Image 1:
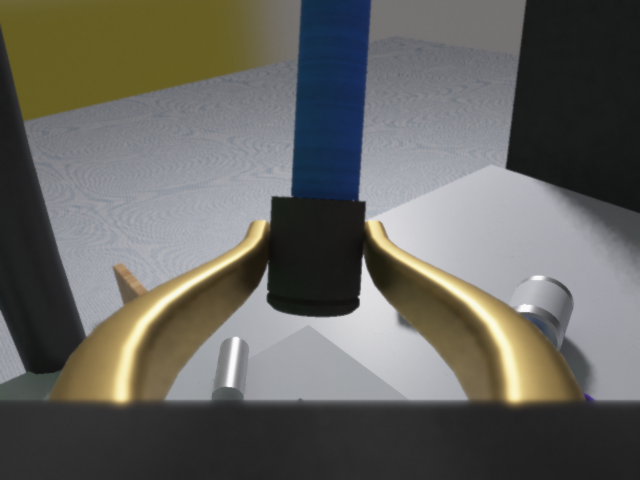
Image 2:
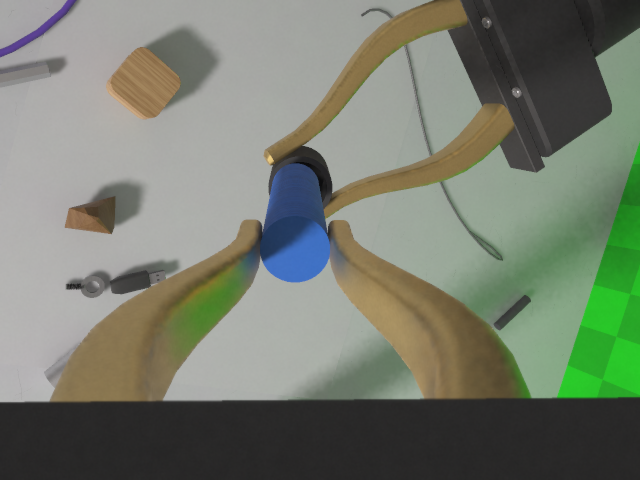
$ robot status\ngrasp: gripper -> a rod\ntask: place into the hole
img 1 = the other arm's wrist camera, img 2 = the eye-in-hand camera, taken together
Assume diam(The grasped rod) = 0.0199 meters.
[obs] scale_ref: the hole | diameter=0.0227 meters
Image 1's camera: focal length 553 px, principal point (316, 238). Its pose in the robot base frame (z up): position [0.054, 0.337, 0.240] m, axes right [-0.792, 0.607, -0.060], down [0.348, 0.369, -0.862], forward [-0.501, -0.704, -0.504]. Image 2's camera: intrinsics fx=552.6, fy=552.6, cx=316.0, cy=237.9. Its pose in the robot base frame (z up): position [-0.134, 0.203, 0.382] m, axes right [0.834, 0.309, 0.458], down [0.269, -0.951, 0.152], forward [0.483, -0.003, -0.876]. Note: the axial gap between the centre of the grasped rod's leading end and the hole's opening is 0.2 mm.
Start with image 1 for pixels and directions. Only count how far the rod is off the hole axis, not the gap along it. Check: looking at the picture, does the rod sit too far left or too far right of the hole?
Too far right

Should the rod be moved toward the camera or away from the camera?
toward the camera

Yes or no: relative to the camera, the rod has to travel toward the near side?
Yes
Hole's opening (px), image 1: (318, 198)
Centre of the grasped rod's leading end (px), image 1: (324, 198)
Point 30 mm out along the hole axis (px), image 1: (324, 93)
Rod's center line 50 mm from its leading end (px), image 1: (334, 22)
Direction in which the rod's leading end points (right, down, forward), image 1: [-0.06, 1.00, 0.08]
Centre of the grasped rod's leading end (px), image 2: (295, 186)
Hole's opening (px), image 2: (300, 188)
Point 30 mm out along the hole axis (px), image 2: (301, 205)
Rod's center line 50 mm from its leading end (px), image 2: (295, 218)
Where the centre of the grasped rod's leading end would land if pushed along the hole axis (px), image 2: (295, 186)
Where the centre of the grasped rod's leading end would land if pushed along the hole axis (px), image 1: (324, 198)
